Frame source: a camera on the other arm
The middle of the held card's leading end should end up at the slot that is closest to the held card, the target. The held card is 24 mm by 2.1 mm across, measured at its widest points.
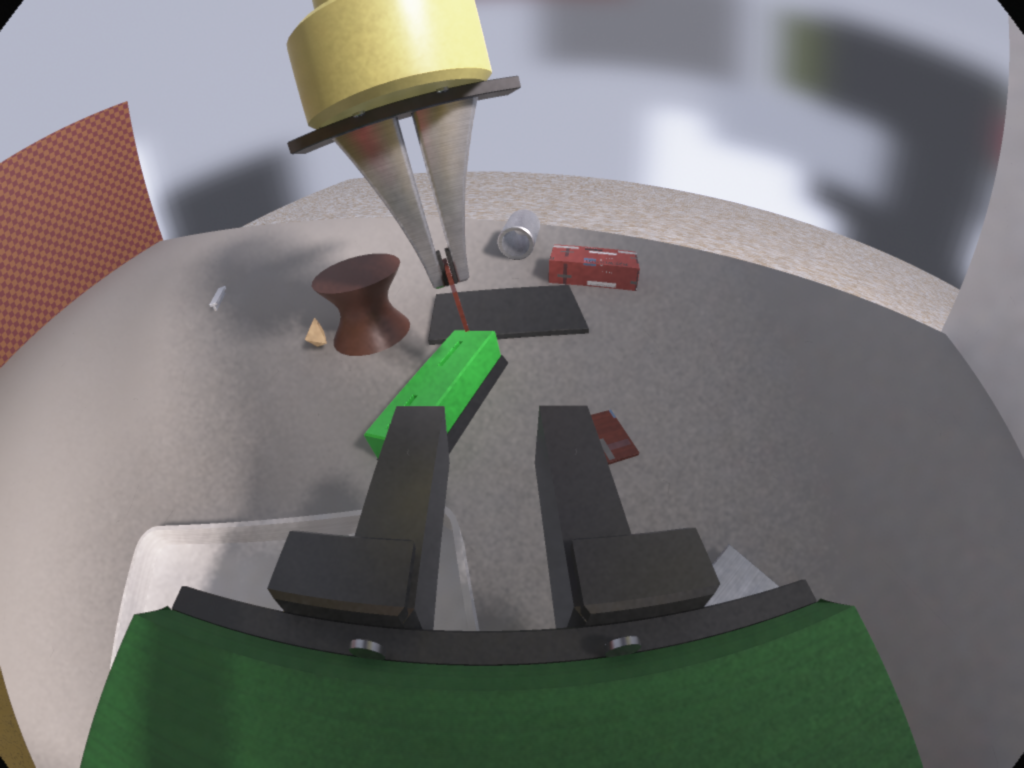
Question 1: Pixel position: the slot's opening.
(450, 352)

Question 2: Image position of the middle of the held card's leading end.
(464, 321)

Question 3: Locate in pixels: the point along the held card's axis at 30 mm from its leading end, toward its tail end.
(447, 268)

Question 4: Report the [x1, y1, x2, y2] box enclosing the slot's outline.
[437, 341, 462, 365]

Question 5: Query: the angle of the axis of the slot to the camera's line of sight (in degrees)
61 deg

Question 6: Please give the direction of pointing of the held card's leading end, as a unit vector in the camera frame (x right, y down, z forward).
[0.22, 0.76, 0.62]

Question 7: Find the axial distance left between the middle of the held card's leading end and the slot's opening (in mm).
21 mm

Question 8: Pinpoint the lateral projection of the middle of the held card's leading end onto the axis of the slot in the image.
(439, 320)

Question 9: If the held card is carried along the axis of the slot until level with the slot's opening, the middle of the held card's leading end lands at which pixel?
(474, 355)

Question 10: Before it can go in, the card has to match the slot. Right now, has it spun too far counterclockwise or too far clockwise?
counterclockwise

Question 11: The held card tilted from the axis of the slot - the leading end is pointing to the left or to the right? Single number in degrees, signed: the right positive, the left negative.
+1

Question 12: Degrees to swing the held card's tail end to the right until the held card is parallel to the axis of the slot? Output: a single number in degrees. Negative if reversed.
+1

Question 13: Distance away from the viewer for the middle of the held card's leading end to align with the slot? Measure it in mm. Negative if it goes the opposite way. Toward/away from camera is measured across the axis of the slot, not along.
+10

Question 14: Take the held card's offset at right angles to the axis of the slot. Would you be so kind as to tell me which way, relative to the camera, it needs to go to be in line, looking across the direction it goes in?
Away from the camera

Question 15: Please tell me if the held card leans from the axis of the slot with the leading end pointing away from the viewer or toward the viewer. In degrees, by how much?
away, 1 deg
